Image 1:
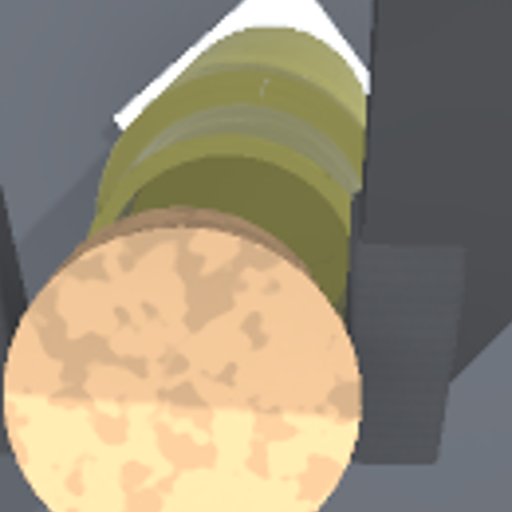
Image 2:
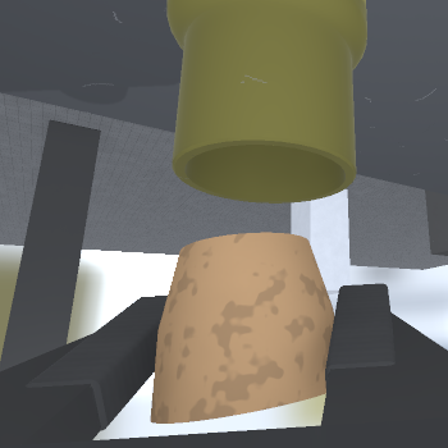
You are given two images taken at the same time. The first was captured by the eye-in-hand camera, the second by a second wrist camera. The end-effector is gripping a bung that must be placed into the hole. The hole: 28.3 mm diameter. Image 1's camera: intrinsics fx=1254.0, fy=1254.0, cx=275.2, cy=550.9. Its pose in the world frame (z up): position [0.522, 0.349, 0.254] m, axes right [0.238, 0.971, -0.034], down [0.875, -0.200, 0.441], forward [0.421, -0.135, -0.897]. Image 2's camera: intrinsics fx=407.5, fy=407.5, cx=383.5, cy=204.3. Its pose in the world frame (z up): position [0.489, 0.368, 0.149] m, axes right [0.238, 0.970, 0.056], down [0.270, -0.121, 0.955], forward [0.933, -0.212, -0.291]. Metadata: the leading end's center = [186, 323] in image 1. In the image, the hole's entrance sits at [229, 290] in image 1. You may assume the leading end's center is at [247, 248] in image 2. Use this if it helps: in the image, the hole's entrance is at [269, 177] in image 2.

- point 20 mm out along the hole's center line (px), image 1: [215, 345]
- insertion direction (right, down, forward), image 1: [0.03, -0.44, 0.90]
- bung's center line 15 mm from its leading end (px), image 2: [252, 337]
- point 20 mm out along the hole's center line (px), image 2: [266, 287]
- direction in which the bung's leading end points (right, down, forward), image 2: [-0.14, -0.95, 0.28]
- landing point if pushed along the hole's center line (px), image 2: [250, 178]
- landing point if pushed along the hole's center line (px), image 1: [198, 289]
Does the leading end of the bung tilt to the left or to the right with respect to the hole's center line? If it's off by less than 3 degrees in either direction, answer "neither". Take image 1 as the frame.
left
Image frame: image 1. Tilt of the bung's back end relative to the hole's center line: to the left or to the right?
right
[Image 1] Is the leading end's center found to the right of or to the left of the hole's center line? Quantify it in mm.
left, 3 mm
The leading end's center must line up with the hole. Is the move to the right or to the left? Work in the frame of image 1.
right
